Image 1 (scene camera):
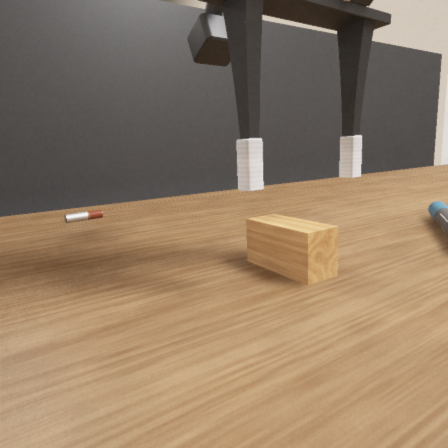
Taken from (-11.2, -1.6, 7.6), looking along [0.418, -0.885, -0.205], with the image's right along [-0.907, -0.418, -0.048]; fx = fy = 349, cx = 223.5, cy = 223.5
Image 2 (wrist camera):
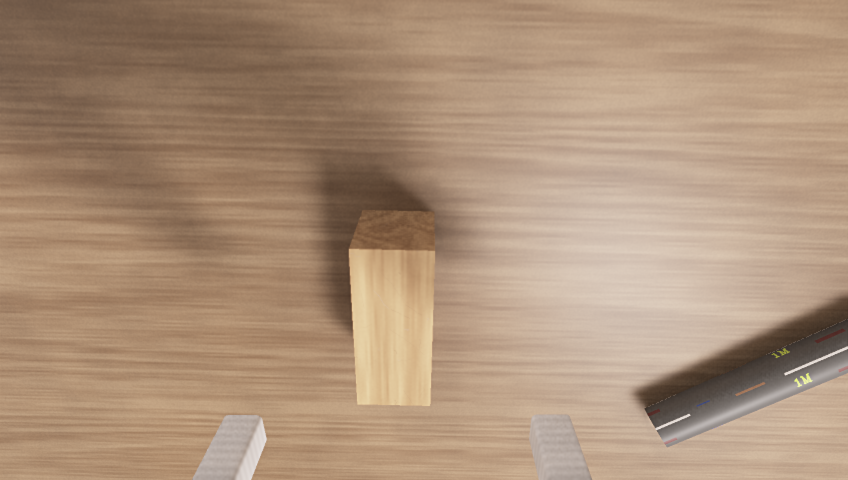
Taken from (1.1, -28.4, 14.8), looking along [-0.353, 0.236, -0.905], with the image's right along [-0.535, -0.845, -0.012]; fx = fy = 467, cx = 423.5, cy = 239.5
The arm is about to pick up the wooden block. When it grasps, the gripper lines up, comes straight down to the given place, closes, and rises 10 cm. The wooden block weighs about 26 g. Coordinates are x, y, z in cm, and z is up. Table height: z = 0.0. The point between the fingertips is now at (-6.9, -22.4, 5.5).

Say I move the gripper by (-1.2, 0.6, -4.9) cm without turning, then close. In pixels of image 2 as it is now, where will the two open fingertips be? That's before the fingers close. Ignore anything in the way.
(314, 351) and (504, 350)

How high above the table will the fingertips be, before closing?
0.6 cm

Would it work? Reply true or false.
true
